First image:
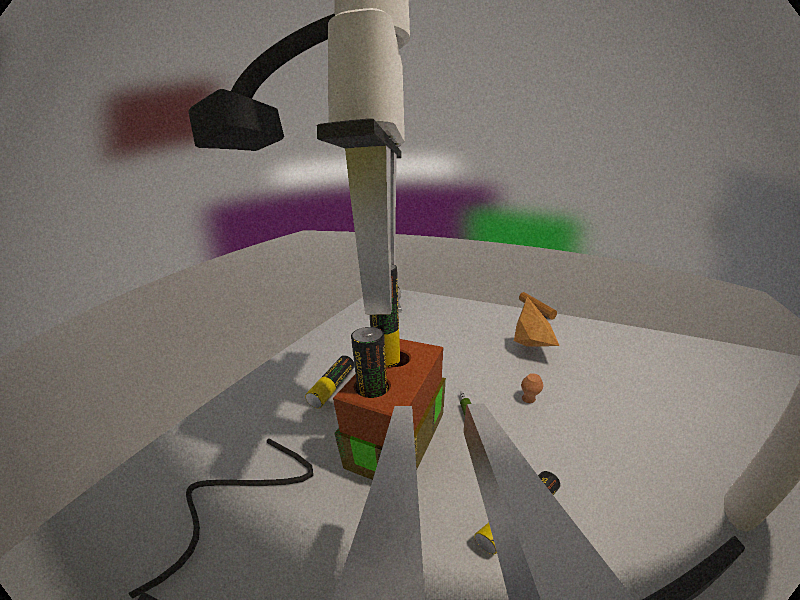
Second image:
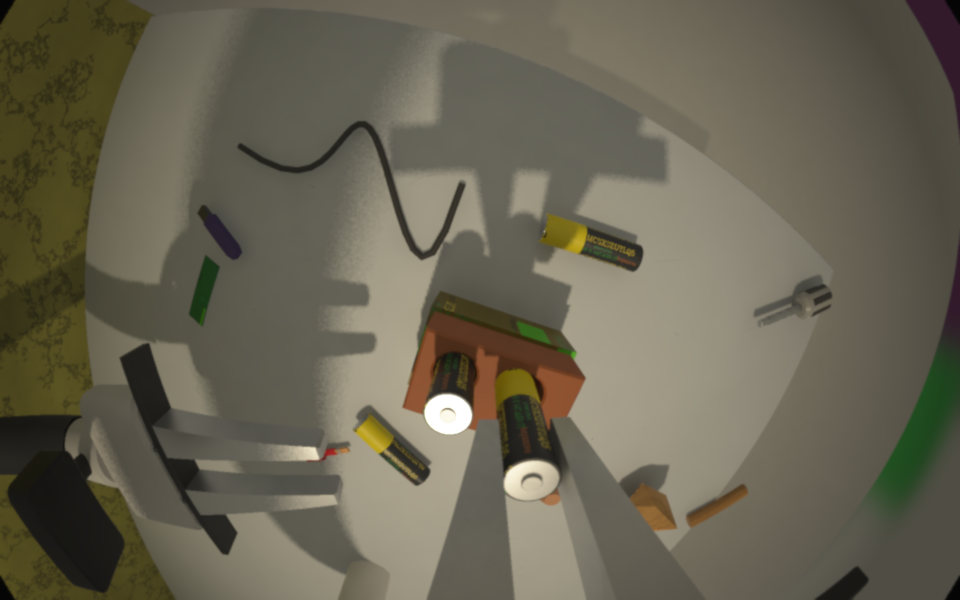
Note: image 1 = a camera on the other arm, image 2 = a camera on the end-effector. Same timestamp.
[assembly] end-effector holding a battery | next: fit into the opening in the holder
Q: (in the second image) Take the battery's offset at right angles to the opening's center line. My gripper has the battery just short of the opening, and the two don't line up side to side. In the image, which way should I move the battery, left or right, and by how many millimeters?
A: Right, 3.0 mm
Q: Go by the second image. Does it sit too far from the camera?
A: No.
